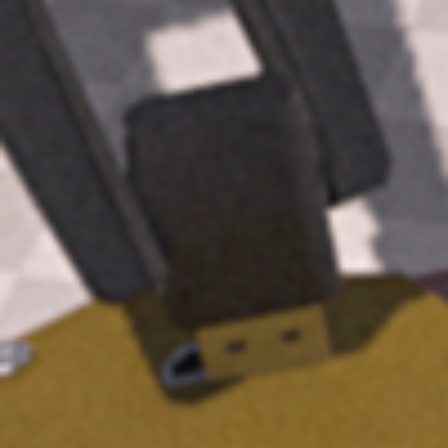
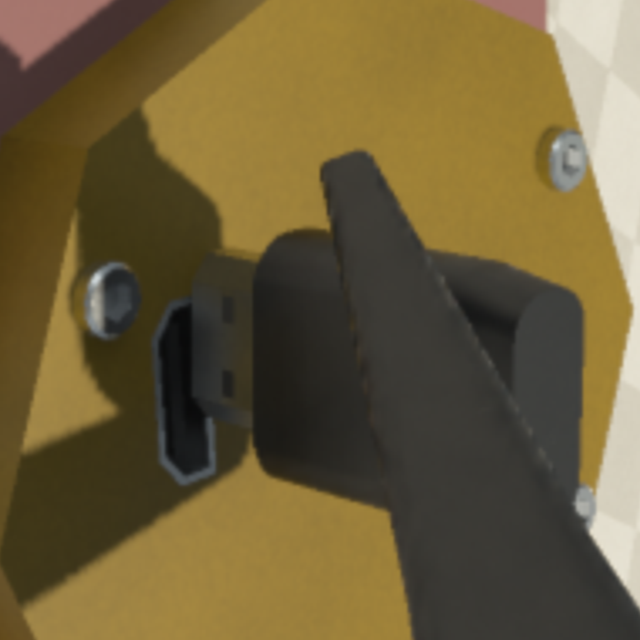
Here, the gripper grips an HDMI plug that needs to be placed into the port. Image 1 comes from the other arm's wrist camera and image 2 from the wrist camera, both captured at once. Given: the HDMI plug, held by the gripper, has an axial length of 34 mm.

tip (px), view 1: (269, 359)
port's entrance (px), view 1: (230, 353)
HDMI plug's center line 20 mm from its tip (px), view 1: (233, 214)
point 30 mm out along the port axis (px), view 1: (177, 131)
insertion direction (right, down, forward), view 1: [0.09, 0.73, 0.68]
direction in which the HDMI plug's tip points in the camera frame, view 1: [0.10, 0.72, 0.68]
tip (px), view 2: (209, 333)
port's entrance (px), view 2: (183, 392)
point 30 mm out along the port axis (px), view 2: (473, 462)
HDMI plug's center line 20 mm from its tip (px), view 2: (396, 377)
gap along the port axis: 0.3 mm
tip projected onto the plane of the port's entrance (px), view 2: (207, 333)
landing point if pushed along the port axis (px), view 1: (270, 361)
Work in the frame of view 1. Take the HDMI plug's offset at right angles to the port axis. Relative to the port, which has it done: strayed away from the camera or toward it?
toward
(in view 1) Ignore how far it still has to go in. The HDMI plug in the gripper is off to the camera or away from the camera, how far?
To the camera, 3.2 mm.
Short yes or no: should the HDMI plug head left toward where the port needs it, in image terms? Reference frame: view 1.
Yes
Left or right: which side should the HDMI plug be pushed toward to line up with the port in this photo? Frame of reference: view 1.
left
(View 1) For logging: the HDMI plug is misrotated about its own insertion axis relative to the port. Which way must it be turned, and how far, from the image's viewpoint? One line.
counterclockwise 4 degrees
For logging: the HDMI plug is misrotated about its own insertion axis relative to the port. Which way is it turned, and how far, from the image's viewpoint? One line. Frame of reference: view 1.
clockwise 4 degrees
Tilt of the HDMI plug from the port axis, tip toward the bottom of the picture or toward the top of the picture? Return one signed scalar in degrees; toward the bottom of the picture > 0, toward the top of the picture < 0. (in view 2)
-1
